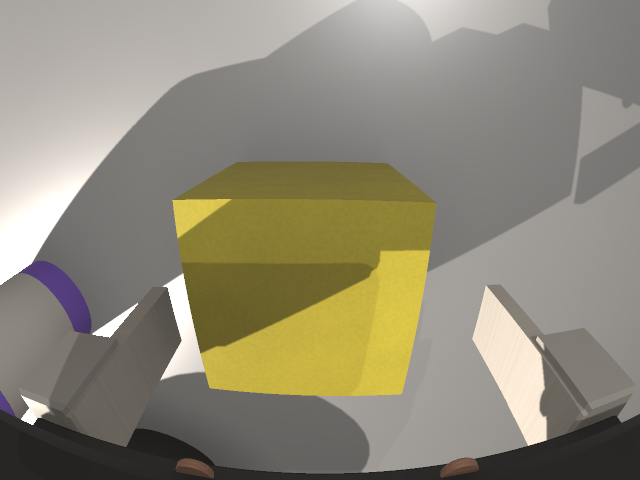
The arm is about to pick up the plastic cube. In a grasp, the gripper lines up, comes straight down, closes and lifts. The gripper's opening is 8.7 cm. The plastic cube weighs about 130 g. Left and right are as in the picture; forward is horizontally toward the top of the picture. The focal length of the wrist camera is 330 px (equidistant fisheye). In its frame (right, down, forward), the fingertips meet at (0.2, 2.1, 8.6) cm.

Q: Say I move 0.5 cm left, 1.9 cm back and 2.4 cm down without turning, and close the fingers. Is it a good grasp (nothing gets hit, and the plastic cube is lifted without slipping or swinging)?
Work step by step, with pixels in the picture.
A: Open fingertips: (198, 321) and (430, 321)
Their height above the table: 1.5 cm
Way in: clear.
The fingers overlap it by 3.7 cm from their tips.
Width at the pads: 5.1 cm
Once gripped, the pads press on it head-on.
Weight: about 130 g
Center of mass: (308, 264), 2.5 cm horizontally from the middle of where it's gripped
The pads can hold that.
Answer: Yes.

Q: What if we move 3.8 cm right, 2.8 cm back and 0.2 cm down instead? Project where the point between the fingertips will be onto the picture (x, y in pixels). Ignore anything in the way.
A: (438, 381)

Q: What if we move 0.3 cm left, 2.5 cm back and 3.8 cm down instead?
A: (318, 314)

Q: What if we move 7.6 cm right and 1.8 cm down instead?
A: (533, 280)

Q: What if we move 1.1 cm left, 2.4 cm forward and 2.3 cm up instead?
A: (263, 282)
